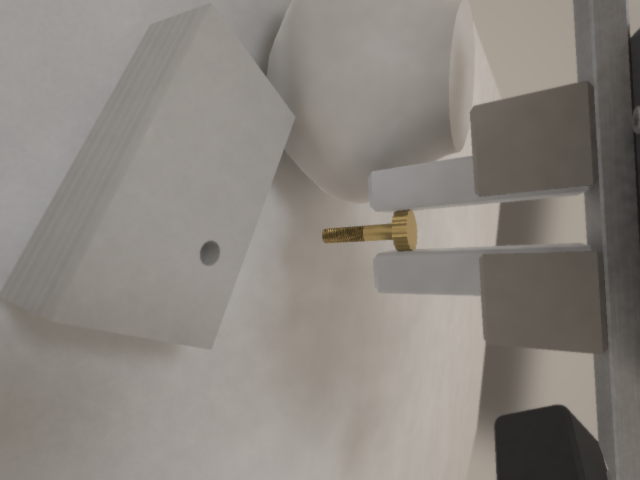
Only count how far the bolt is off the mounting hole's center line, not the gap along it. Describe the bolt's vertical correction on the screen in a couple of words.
Move it down

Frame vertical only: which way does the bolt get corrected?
Toward the bottom

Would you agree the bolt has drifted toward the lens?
No

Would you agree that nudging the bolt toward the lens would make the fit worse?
No

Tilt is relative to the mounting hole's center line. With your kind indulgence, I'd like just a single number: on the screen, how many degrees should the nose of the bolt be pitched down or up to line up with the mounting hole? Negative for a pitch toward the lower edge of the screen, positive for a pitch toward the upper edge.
+9°

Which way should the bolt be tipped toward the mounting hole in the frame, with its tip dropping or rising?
rising

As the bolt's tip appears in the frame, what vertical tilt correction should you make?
Tip tilted up
